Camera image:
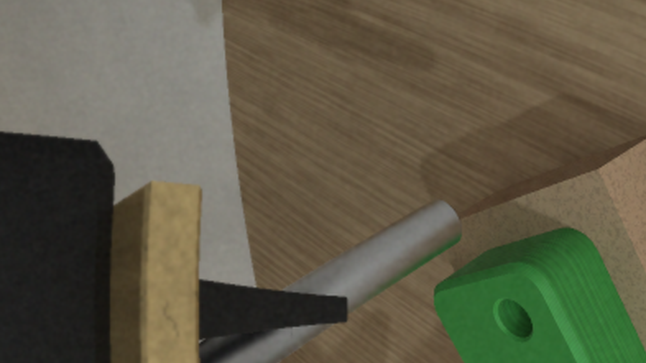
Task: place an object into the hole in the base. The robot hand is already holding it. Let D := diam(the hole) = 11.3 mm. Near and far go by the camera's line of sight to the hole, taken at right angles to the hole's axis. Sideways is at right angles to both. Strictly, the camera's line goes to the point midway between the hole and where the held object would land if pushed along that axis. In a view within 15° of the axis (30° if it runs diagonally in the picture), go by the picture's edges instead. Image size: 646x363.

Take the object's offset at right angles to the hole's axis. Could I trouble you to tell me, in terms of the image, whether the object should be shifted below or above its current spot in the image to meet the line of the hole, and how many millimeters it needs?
Below, 28.1 mm

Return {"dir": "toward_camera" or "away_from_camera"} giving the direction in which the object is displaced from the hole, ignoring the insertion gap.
{"dir": "toward_camera"}

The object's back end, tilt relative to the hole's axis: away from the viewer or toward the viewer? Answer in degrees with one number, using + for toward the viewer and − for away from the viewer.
-1
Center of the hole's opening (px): [512, 320]
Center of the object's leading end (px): [448, 219]
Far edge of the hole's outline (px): [501, 326]
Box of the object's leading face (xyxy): [435, 202, 461, 236]
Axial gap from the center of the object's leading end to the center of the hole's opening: 13.3 mm
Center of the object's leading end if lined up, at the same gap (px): [478, 348]
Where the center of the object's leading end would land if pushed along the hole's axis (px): [487, 195]
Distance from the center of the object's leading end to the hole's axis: 34.2 mm
